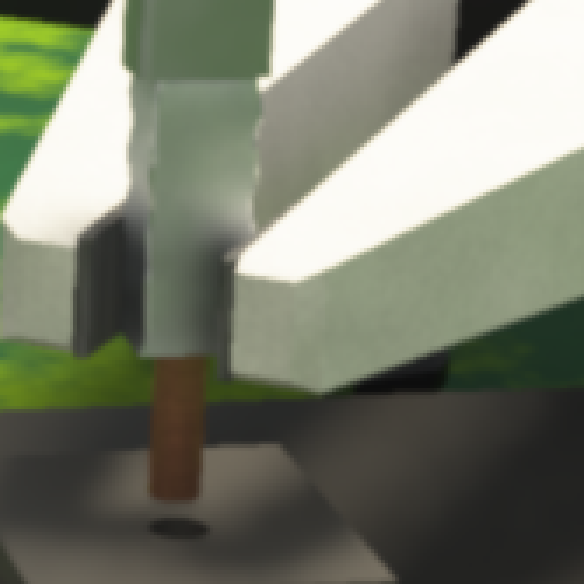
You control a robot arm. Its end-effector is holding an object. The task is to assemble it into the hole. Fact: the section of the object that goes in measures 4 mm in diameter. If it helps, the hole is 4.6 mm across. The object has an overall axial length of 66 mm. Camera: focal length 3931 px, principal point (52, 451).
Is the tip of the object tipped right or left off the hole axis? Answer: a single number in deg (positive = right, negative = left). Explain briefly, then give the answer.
Tip at (174, 493)
30 mm back along its center line: (194, 107)
If it were straight, that would be at (194, 107)
The difference has a component of 0.0 px right
At about 13.72 px/mm, that's 0.0 / 13.72 = 0.0 mm
Its top leans asin(0.0 / 30) = 0° that way
Final answer: 0
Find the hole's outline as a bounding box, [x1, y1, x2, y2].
[148, 517, 209, 538]
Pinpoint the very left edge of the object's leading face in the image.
(147, 492)
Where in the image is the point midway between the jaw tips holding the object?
(152, 309)
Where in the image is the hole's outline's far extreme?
(179, 517)
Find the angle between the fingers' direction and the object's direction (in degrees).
89
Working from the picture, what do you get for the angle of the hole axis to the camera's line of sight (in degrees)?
70
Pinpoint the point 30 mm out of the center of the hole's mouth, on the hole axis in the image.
(199, 141)
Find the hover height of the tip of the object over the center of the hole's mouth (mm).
2.1
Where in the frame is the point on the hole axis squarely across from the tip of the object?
(180, 501)
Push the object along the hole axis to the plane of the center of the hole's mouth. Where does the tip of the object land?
(172, 520)
